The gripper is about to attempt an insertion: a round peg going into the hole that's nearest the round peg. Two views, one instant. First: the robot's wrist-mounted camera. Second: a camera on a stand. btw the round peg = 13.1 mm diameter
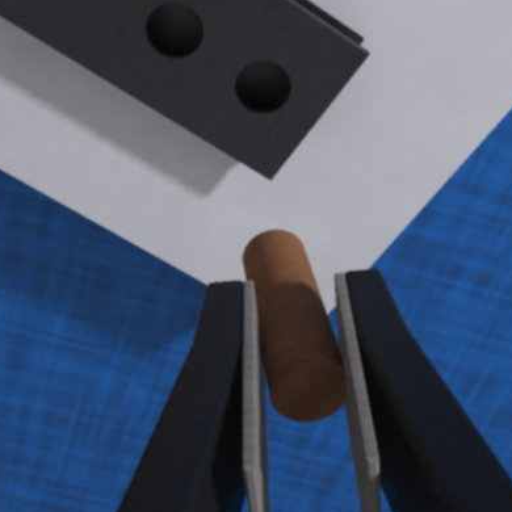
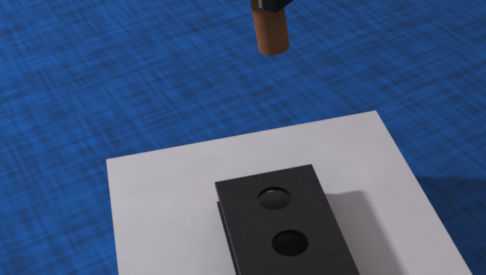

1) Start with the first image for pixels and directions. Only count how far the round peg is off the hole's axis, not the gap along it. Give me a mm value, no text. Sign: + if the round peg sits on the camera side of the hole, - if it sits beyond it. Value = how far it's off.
-5.9
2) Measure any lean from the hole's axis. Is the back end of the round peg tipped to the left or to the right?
right
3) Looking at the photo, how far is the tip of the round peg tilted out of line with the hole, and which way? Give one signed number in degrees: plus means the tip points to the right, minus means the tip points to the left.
-6°
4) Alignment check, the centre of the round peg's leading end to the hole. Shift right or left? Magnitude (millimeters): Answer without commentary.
left, 0.5 mm
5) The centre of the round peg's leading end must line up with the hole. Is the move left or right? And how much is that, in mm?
left, 0.5 mm
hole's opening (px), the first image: [262, 87]
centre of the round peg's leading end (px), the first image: [274, 257]
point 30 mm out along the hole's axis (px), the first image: [265, 129]
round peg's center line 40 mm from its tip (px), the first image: [309, 388]
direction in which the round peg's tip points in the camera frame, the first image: [-0.10, -0.42, 0.90]
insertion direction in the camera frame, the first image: [0.01, -0.44, 0.90]
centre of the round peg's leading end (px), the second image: [274, 47]
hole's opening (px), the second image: [274, 198]
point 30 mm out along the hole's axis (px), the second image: [271, 149]
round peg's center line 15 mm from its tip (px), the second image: [269, 15]
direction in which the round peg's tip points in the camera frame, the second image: [0.16, 0.81, 0.56]
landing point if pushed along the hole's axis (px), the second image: [281, 190]
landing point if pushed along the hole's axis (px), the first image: [265, 106]
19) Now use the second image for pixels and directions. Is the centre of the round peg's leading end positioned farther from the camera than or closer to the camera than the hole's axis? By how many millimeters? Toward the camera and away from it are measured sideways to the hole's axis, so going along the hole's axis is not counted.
farther, 4.8 mm
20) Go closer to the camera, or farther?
Closer.
